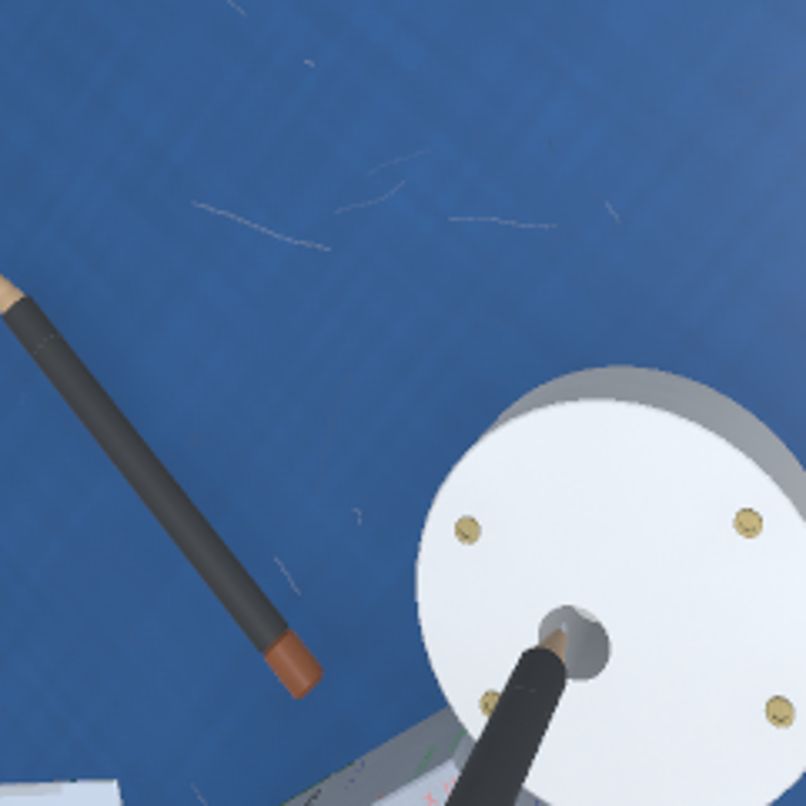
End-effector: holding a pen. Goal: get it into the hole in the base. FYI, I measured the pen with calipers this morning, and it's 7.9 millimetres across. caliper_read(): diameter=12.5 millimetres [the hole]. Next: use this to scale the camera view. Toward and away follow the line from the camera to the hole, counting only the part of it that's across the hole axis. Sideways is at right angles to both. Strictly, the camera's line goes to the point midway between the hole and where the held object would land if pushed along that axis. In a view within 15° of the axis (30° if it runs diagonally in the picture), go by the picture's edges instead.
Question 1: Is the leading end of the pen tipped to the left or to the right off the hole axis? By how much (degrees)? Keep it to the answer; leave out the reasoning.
0 deg
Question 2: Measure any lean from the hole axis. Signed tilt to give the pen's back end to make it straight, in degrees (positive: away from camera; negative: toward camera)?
-6°
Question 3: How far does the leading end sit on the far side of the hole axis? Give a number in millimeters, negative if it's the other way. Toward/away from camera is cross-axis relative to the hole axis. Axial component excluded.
-6.0
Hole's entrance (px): (573, 643)
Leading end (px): (564, 624)
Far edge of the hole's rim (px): (559, 674)
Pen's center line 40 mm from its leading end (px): (494, 773)
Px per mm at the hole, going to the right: 6.3
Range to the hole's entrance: 24.4 cm
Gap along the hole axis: 8.3 mm
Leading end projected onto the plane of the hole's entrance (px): (574, 604)
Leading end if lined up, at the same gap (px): (564, 664)
